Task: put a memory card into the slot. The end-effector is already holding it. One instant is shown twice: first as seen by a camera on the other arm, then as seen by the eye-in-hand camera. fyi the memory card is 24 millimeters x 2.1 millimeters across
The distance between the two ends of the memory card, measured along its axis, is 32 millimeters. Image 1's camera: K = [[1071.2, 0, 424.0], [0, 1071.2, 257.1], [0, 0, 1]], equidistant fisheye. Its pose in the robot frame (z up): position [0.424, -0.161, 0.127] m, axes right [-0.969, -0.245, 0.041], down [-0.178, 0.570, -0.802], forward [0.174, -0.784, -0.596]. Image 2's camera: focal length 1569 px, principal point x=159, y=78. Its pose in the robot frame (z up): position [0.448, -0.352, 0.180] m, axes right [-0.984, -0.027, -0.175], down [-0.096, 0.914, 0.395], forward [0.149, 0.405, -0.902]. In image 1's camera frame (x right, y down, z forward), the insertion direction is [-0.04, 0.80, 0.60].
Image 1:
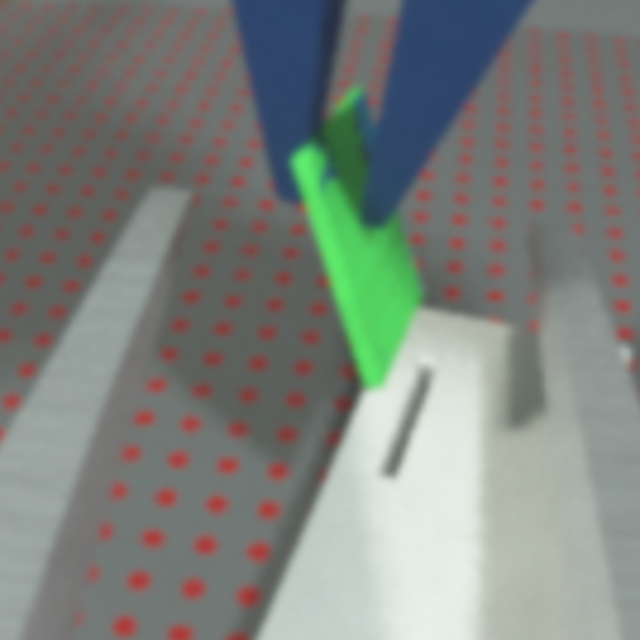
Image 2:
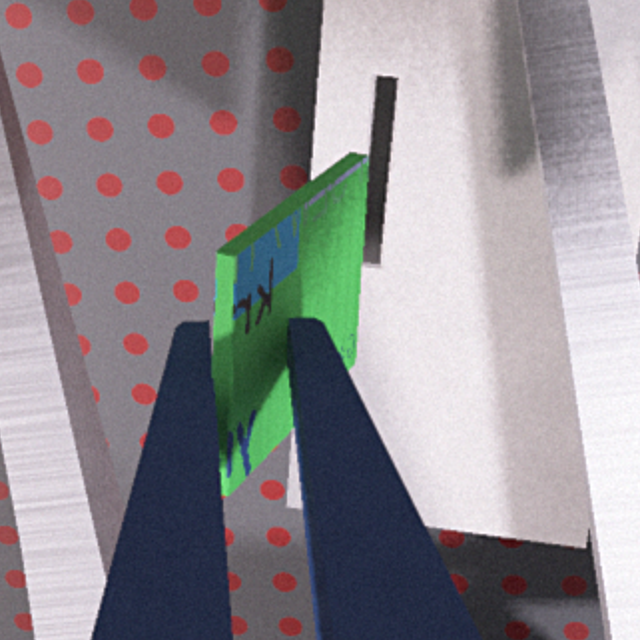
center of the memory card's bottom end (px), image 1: x=397, y=340
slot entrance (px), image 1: x=409, y=416
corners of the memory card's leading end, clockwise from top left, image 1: x=410, y=296, x=424, y=295, x=383, y=390, x=368, y=391
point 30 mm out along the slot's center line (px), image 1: x=417, y=250
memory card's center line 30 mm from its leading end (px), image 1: x=335, y=135
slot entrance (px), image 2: x=377, y=173
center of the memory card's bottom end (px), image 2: x=353, y=258
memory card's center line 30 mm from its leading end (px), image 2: x=231, y=368
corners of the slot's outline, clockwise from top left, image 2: x=375, y=76, x=398, y=78, x=380, y=266, x=358, y=263
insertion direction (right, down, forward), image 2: [0.18, -0.39, 0.90]
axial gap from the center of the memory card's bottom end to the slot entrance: 0.0162 m
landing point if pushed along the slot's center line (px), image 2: x=362, y=189
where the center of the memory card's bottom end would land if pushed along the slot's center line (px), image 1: x=395, y=424
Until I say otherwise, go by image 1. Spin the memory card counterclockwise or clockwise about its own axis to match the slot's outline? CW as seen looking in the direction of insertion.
clockwise
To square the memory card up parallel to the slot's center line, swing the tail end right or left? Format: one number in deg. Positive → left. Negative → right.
-17
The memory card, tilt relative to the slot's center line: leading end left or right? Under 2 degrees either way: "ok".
right
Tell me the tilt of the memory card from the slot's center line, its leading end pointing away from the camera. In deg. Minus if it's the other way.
-11
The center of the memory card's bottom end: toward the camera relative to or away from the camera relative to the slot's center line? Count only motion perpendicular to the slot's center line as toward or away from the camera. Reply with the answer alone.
toward
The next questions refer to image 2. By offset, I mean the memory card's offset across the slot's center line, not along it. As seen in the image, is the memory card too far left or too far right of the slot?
Too far left
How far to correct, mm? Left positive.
-1.5 mm
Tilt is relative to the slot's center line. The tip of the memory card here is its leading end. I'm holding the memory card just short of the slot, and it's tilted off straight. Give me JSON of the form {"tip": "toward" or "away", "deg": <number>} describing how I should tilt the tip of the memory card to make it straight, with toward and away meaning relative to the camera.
{"tip": "toward", "deg": 6}
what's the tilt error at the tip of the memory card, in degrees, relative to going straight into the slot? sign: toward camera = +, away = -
-6°
